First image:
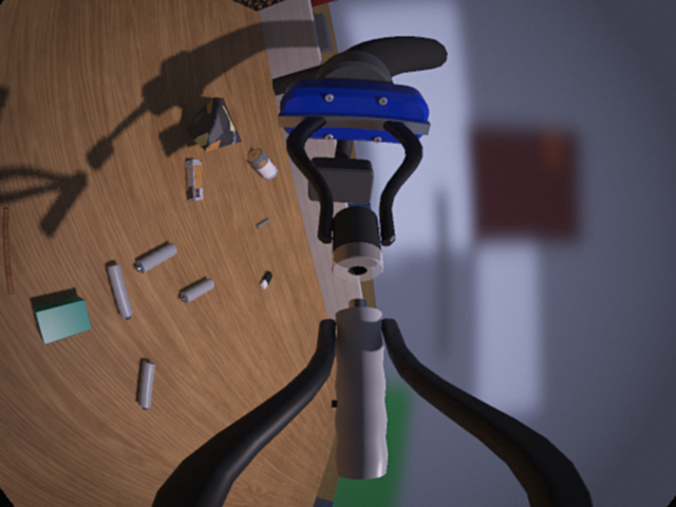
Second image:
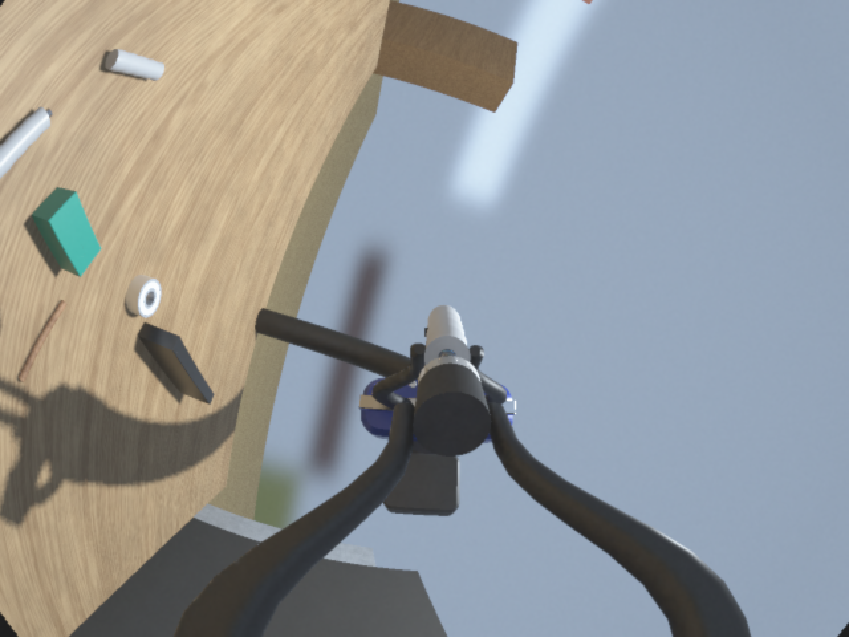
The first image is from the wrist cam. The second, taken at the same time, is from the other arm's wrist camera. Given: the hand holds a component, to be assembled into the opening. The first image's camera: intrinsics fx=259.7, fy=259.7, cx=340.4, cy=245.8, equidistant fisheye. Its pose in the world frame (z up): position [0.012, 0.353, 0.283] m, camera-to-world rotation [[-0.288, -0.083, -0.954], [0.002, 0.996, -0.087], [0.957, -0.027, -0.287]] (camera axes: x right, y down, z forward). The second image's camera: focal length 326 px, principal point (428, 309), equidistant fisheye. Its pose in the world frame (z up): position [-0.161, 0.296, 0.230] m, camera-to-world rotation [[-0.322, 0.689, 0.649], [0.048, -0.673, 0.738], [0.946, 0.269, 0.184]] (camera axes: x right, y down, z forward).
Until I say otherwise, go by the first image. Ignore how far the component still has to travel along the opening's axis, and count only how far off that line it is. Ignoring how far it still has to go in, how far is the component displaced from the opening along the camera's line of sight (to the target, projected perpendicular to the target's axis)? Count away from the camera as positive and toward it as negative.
+2 mm

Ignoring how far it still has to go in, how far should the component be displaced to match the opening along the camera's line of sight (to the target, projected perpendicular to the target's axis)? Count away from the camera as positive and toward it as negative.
-2 mm

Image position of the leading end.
(357, 301)

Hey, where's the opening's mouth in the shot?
(357, 270)

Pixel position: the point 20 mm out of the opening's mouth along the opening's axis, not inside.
(359, 322)

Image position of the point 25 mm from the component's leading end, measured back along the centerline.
(359, 370)

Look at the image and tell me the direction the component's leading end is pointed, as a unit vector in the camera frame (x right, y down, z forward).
[0.00, -0.82, 0.57]

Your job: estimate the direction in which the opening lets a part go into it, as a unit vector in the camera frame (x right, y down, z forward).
[0.00, -0.82, 0.57]

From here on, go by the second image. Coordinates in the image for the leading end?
(447, 363)

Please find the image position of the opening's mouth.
(448, 384)

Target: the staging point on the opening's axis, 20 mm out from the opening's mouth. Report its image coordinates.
(446, 360)

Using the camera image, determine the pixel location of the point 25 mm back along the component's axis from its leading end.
(445, 340)

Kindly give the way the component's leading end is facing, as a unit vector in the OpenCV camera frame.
[-0.02, 0.22, -0.97]

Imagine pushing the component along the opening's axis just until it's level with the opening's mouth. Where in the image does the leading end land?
(449, 377)

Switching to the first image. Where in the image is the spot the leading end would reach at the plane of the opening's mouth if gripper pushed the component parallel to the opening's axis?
(356, 273)
